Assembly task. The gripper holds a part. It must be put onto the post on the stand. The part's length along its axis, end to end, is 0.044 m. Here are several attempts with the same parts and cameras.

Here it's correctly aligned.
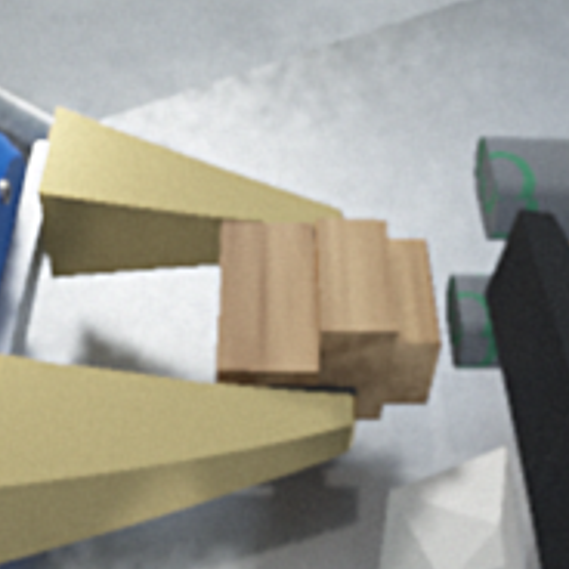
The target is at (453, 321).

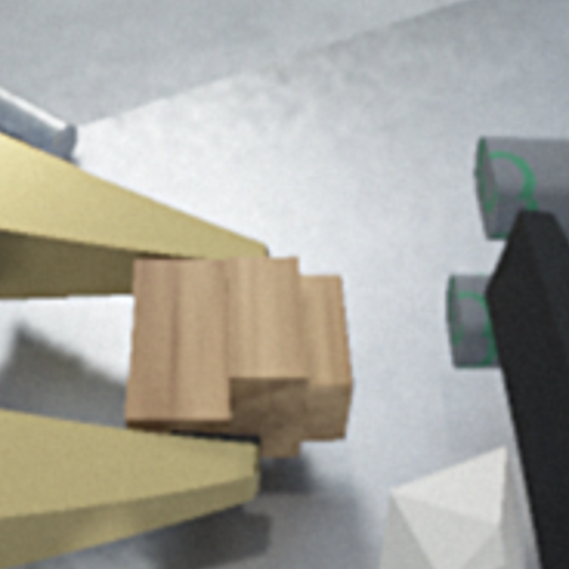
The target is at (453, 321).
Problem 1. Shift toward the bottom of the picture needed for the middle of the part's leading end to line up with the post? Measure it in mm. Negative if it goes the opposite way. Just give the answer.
-7.6
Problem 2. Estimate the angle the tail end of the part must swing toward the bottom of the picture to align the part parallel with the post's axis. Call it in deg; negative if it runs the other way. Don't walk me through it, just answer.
-2
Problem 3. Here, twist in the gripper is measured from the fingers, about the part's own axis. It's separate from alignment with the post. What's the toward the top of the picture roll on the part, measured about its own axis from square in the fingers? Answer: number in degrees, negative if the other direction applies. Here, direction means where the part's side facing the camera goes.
0
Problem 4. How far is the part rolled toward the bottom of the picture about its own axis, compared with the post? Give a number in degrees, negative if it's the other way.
2
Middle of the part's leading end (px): (343, 356)
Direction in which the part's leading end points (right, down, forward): [1.00, -0.01, -0.03]

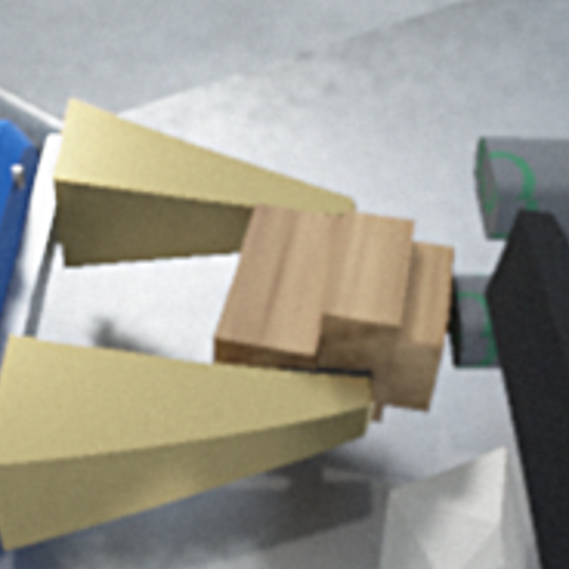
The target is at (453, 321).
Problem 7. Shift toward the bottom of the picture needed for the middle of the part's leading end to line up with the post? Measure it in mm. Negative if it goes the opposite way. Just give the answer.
-1.6
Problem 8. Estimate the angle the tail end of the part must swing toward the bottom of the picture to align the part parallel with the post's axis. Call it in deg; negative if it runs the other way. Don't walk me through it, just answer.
9
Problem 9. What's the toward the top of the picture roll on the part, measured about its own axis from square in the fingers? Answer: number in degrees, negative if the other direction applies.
0
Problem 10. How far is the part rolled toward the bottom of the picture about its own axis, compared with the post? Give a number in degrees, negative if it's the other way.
-3
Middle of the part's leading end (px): (442, 328)
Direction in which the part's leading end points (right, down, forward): [0.97, 0.15, -0.21]

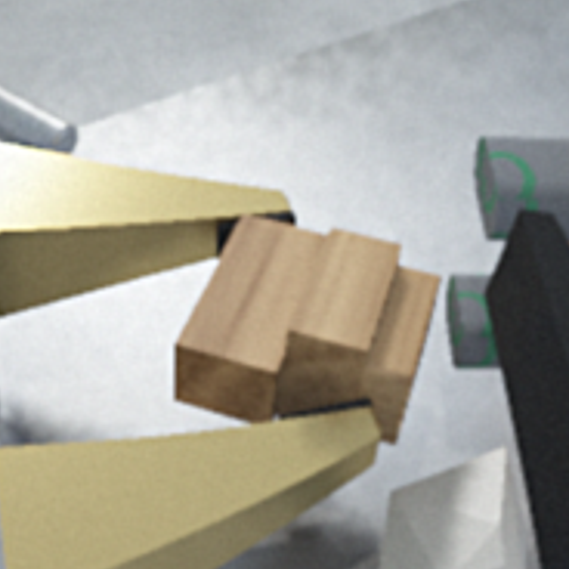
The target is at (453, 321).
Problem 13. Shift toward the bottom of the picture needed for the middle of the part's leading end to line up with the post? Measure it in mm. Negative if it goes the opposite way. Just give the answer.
-7.9
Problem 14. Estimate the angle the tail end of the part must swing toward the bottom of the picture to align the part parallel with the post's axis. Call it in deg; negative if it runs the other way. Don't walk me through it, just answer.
14
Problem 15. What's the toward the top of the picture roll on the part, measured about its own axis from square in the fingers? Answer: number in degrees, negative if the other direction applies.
4
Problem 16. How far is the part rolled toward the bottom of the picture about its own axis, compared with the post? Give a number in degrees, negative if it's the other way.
-4
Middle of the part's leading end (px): (420, 359)
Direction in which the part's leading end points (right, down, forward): [0.93, 0.23, -0.27]
